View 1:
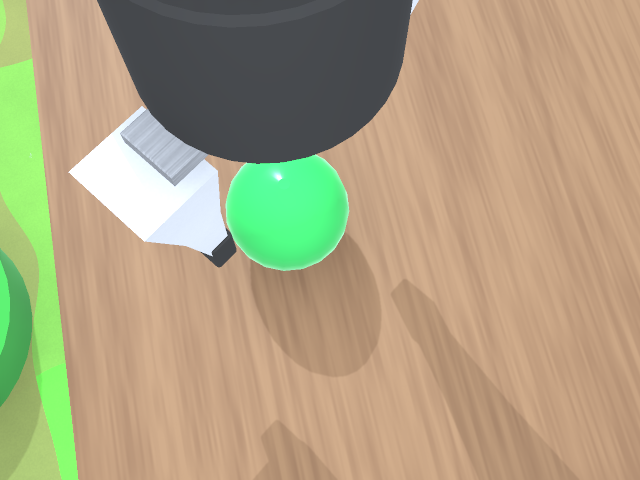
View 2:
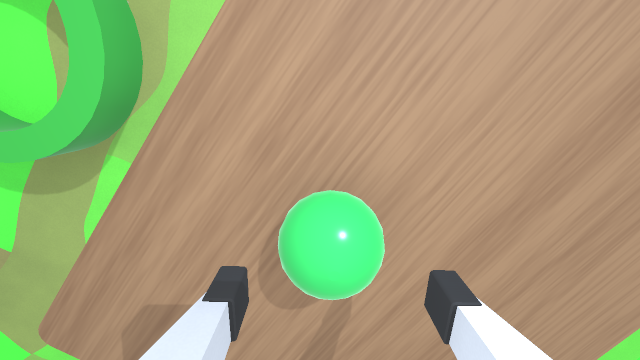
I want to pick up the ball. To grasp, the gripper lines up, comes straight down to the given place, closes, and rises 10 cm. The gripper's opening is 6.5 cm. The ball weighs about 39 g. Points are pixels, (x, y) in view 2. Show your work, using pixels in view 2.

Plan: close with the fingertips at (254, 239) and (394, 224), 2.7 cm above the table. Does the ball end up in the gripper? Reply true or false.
Way in: clear.
The fingers overlap it by 2.3 cm from their tips.
Width at the pads: 4.8 cm
Once gripped, the pads press on it about 10° from head-on.
Weight: about 39 g
Center of mass: (330, 242), 0.7 cm horizontally from the middle of where it's gripped
The pads can hold that.
Answer: true
